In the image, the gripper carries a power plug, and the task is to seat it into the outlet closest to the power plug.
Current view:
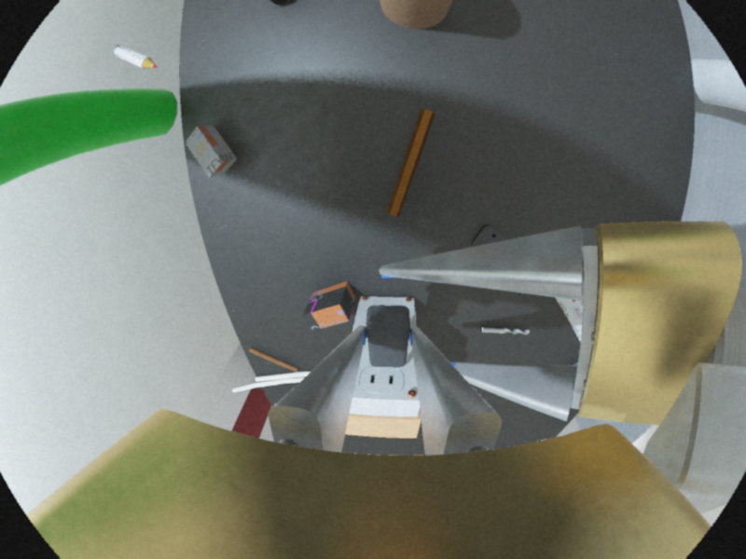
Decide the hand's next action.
Tilt the power plug's tail end 10° to the far side, pivoting on its tip. Shift the power plug 0.004 m left and 0.004 m to the near side. Then guide it straight in.
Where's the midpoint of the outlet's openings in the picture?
[381, 379]
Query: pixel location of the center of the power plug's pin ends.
[388, 369]
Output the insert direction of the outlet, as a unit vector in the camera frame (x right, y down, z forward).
[0.02, 0.86, 0.51]
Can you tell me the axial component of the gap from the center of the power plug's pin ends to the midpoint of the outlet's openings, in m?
0.006
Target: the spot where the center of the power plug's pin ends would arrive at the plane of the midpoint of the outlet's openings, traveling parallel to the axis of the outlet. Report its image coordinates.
[387, 374]
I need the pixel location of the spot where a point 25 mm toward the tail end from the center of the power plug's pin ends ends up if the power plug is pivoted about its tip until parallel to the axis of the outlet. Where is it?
[388, 343]
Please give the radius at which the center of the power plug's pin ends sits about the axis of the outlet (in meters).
0.006
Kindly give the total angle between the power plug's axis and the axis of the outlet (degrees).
10
